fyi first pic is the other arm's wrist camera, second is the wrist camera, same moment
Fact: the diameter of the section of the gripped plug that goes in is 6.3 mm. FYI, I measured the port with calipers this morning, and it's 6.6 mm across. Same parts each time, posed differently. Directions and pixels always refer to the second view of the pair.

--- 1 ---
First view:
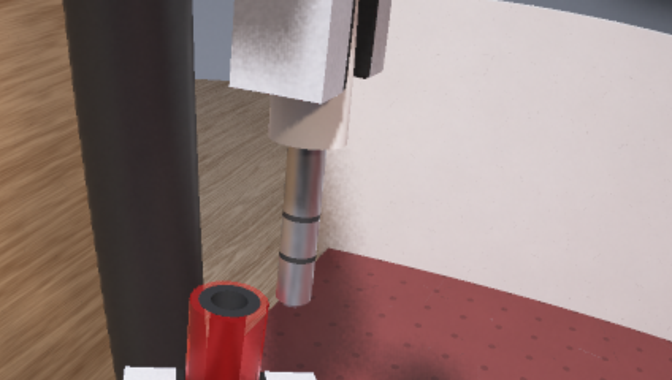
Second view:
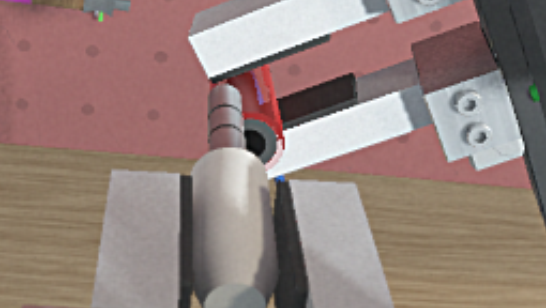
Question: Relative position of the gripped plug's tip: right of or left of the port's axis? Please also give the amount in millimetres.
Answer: 4 mm left
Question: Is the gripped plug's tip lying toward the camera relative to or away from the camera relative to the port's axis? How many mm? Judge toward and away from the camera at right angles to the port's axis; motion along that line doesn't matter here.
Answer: 11 mm toward
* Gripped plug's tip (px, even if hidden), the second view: [223, 97]
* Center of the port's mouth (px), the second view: [249, 144]
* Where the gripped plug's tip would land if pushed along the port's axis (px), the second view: [223, 96]
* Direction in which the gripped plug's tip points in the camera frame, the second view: [0.06, -0.53, 0.84]

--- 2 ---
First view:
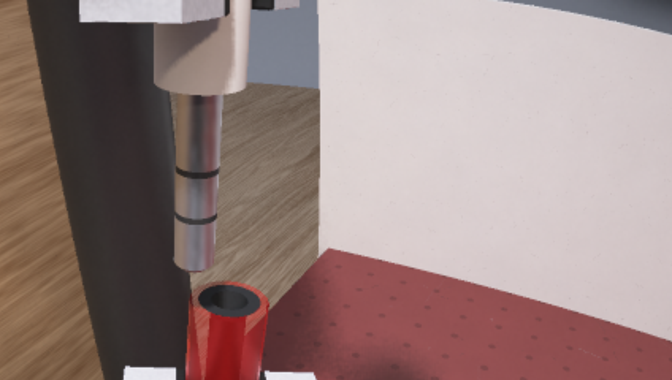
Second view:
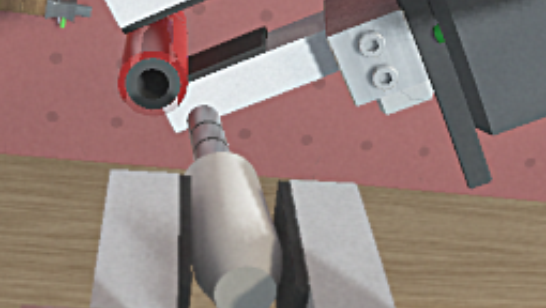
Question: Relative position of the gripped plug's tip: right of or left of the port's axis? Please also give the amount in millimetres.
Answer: 10 mm right
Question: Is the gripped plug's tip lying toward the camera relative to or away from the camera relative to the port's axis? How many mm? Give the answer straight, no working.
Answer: 3 mm away
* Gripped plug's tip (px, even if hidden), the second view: [202, 118]
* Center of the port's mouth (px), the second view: [152, 84]
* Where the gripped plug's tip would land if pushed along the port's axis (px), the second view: [201, 98]
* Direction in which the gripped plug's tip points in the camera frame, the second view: [-0.02, -0.43, 0.90]

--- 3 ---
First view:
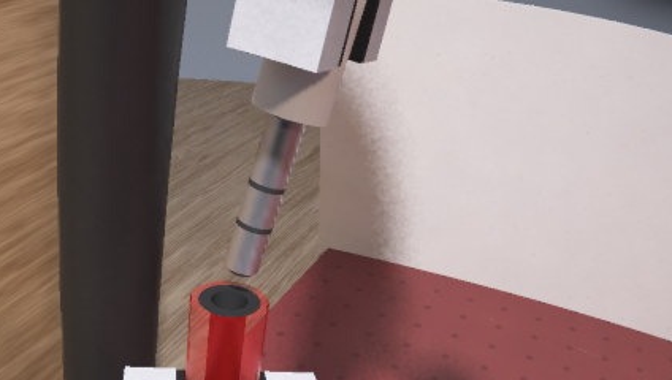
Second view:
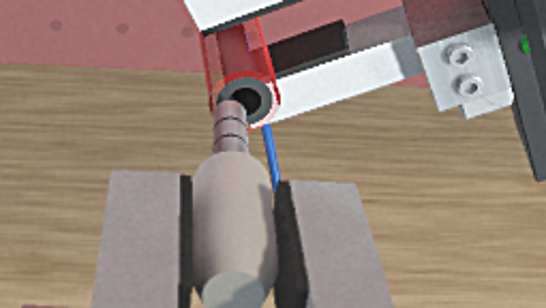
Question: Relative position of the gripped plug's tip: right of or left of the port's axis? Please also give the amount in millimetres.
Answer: 3 mm left
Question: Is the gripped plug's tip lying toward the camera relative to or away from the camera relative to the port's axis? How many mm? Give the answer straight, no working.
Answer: 1 mm toward
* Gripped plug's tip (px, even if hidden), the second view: [229, 113]
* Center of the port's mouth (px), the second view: [244, 101]
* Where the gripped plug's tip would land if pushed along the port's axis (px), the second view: [227, 101]
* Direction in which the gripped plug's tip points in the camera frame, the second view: [0.09, -0.46, 0.88]

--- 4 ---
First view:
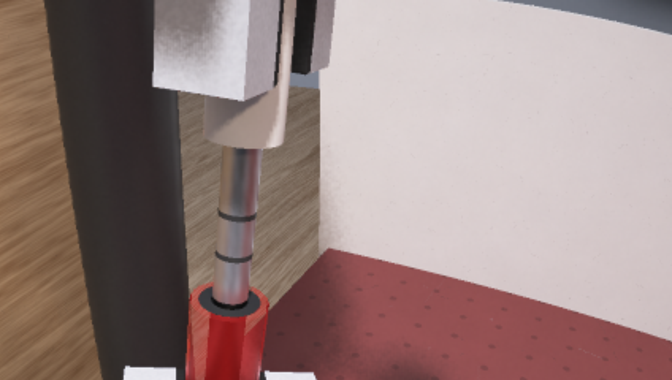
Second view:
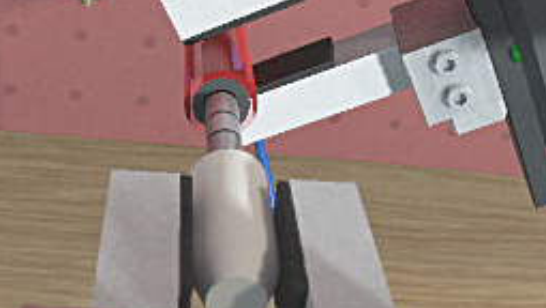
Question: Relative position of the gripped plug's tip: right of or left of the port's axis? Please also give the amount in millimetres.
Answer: 0 mm
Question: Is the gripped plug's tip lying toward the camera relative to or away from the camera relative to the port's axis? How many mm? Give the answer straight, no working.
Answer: 0 mm
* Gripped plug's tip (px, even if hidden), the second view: [221, 105]
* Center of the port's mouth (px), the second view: [221, 104]
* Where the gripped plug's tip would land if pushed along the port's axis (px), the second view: [221, 104]
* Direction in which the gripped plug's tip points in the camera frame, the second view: [0.05, -0.50, 0.87]

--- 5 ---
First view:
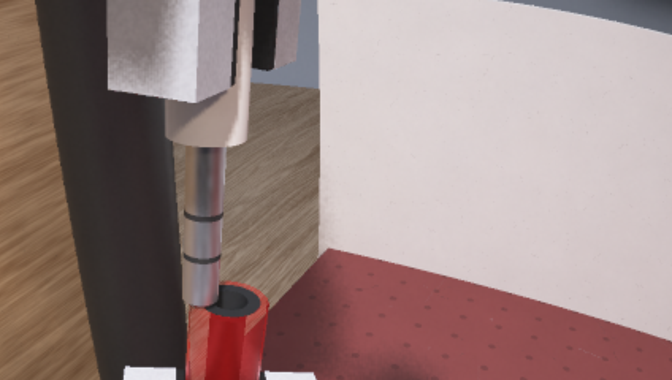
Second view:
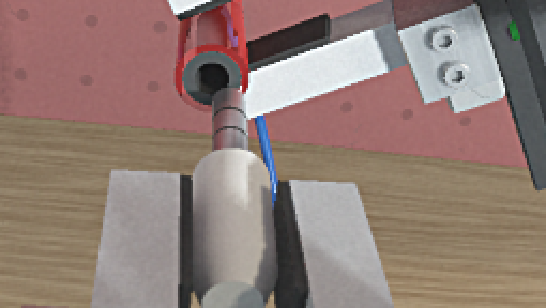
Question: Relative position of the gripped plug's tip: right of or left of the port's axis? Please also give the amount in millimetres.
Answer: 3 mm right
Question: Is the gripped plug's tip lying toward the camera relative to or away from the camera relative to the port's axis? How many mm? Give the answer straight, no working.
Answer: 4 mm away
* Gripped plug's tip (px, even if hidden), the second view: [229, 100]
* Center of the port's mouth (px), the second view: [211, 78]
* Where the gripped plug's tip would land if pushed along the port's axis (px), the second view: [228, 99]
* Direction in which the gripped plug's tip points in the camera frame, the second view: [0.08, -0.52, 0.85]

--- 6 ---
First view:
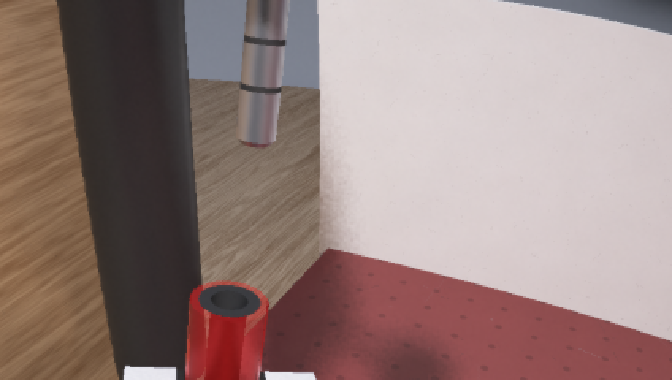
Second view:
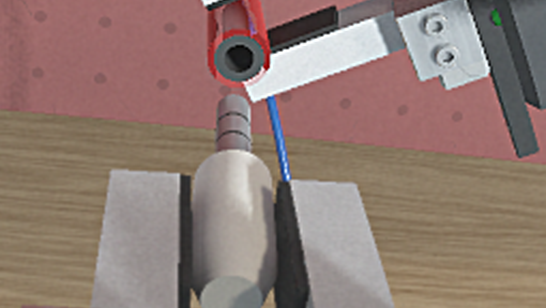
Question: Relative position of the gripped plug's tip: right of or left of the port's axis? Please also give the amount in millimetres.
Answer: 2 mm left
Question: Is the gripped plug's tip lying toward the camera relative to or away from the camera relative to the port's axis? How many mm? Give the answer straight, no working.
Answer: 1 mm toward
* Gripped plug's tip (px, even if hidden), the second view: [233, 107]
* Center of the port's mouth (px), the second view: [239, 58]
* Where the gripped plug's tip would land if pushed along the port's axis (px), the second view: [229, 53]
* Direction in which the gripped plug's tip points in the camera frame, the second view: [0.10, -0.49, 0.87]
